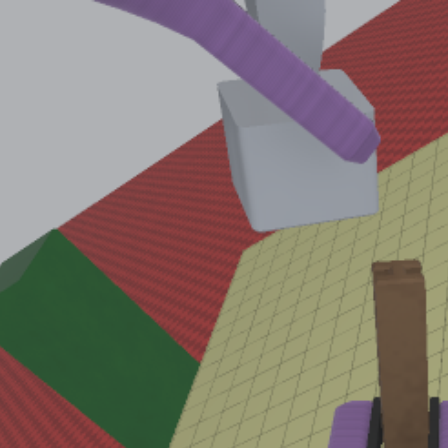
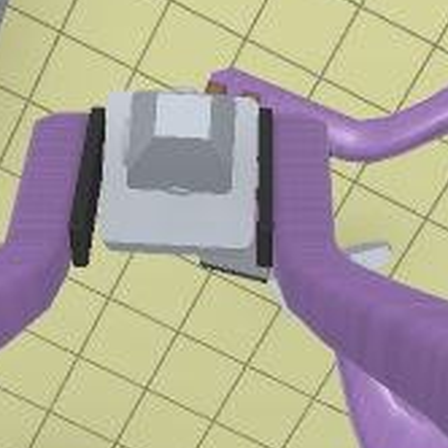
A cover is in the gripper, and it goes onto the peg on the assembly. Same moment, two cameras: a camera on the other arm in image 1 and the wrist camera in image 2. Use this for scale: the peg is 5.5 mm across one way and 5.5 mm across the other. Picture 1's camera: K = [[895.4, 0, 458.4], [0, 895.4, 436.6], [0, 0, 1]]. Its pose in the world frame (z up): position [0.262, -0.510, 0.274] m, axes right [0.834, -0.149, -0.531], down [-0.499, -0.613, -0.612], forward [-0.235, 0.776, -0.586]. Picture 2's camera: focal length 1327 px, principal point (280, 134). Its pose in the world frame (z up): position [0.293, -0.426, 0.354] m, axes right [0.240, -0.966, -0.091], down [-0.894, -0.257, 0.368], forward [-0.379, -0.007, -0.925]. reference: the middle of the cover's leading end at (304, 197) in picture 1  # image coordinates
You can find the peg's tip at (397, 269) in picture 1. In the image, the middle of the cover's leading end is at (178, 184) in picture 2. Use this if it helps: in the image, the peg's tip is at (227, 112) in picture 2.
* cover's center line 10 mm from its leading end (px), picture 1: (294, 102)
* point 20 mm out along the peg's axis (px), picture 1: (389, 80)
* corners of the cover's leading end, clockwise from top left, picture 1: (231, 181), (348, 165), (381, 214), (254, 235)
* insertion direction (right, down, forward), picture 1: [0.00, 0.81, 0.59]
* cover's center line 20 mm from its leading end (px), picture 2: (181, 151)
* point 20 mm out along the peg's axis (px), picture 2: (222, 65)
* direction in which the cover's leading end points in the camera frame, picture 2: [-0.08, 0.17, 0.98]
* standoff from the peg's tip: 8.0 mm
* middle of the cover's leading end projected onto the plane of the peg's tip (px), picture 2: (183, 196)
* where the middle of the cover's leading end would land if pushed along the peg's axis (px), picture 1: (311, 267)

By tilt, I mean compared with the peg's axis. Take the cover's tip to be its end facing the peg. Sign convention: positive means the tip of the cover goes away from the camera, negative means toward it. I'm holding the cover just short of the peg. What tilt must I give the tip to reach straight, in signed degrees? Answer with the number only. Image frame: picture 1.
-4

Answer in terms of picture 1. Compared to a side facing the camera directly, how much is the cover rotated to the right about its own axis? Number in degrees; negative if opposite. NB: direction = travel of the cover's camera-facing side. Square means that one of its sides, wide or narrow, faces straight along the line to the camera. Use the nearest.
10

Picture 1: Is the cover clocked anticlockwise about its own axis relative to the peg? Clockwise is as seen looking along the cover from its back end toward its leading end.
yes

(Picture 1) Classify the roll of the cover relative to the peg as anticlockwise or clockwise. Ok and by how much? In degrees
12 degrees anticlockwise

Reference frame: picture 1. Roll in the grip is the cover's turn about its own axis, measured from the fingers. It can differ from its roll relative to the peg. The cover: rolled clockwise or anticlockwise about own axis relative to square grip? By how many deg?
2 degrees clockwise

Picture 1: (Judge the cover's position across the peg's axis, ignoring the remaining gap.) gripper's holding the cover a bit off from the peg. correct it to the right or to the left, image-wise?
to the right

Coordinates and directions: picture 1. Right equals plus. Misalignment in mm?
-9.4 mm

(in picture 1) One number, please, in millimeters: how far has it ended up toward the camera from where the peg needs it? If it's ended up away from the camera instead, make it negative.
-1.8 mm

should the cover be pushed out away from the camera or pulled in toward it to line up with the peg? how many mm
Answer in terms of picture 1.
pulled in toward the camera, 1.8 mm
